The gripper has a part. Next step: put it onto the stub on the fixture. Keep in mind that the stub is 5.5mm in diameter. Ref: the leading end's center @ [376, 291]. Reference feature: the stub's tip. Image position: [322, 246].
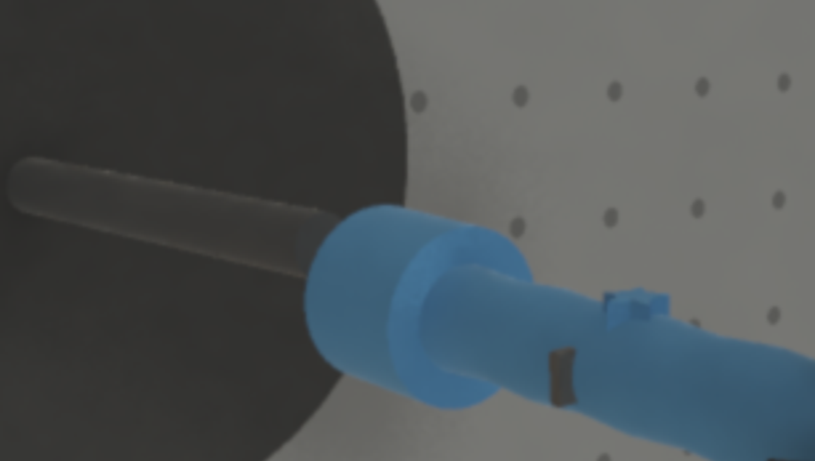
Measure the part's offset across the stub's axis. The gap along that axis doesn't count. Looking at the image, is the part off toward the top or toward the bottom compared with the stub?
It's off toward the bottom of the image.

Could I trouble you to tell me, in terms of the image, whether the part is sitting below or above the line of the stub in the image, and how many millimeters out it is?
Below, 3 mm

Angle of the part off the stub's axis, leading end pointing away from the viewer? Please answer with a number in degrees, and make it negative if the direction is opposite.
3

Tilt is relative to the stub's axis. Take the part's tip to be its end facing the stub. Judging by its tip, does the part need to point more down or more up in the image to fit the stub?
down
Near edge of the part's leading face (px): [306, 276]
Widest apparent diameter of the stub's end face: 69 px
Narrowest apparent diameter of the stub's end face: 54 px
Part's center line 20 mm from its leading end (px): [546, 344]
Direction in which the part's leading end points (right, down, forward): [-0.53, -0.15, 0.84]
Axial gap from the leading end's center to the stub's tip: 7 mm
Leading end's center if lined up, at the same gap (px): [378, 258]
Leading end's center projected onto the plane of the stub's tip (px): [320, 278]
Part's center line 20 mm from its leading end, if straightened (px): [560, 334]
